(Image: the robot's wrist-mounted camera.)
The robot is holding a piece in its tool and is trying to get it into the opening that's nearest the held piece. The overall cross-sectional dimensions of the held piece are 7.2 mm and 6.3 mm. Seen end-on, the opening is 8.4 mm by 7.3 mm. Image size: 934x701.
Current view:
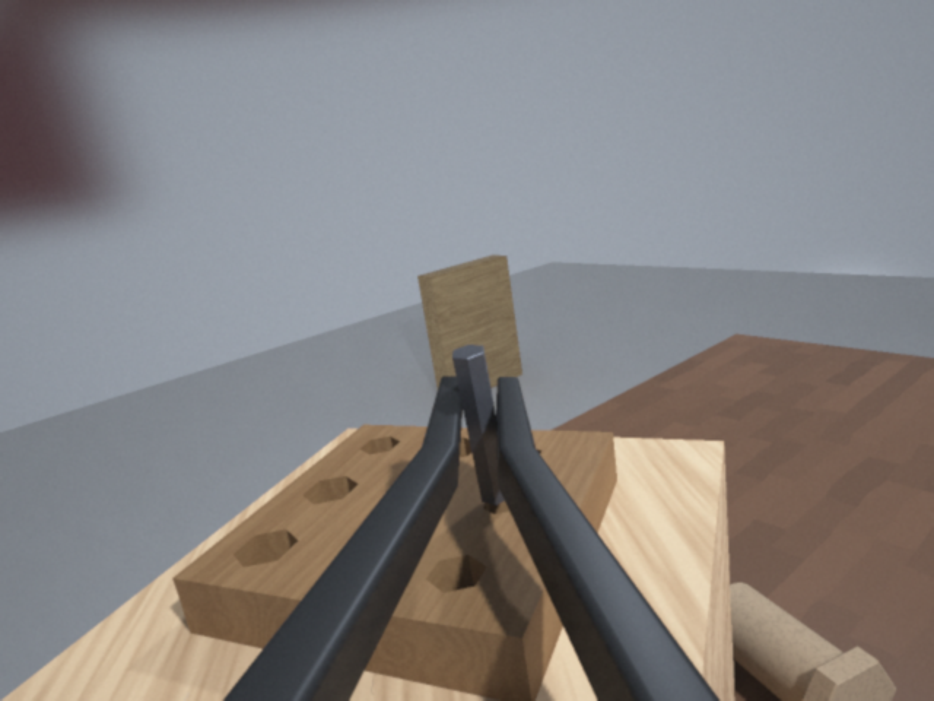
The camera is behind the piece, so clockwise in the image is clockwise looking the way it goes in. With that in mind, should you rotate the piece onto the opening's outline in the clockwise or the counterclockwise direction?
Rotate it in the clockwise direction.
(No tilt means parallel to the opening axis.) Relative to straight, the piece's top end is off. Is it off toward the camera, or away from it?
toward
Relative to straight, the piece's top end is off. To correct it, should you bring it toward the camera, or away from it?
away
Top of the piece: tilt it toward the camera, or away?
Away
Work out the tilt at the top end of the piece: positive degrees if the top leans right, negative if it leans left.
-2°
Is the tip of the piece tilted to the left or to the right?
The tip is tilted to the right.
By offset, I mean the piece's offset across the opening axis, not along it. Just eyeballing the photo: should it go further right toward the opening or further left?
It should go further right.
